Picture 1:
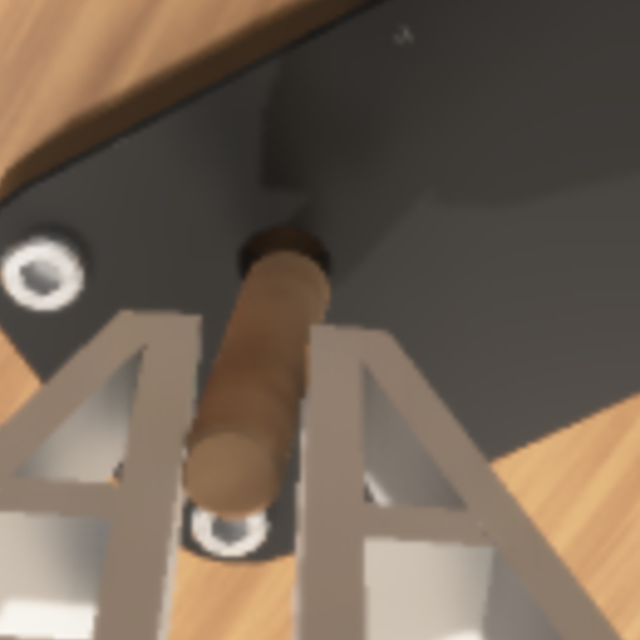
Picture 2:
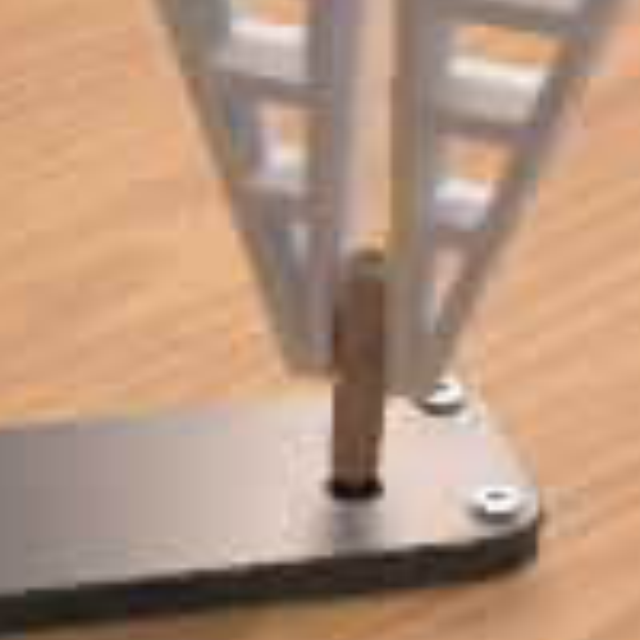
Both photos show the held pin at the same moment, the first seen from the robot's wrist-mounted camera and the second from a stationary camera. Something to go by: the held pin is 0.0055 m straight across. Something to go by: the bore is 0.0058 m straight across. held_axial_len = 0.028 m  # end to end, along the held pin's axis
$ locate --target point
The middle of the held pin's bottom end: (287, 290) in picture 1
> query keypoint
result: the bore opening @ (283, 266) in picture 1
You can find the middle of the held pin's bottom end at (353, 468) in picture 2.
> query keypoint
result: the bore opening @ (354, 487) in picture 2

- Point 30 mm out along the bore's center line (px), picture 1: (265, 552)
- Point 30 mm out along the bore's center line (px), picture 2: (366, 235)
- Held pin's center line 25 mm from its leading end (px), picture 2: (369, 285)
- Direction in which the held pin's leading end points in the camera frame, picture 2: [0.04, 0.64, 0.77]
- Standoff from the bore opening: 2.0 mm
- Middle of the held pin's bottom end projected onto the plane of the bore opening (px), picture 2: (353, 483)
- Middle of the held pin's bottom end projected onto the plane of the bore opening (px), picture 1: (288, 274)

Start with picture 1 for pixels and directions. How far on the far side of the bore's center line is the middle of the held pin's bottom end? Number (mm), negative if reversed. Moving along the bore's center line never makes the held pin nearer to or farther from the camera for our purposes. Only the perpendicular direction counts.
0.6

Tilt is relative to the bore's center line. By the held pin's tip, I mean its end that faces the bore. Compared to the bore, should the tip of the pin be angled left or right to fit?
Left.

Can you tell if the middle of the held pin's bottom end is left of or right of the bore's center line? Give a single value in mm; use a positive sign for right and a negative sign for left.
0.3

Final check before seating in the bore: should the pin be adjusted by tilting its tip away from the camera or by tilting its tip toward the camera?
It should be adjusted by tilting its tip 10° toward the camera.

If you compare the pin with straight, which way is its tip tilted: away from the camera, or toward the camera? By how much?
Away from the camera, 10 degrees

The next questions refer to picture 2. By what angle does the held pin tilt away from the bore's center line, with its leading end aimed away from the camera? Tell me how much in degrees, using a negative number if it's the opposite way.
11

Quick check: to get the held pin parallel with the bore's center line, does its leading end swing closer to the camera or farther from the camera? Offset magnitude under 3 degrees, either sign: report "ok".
Closer
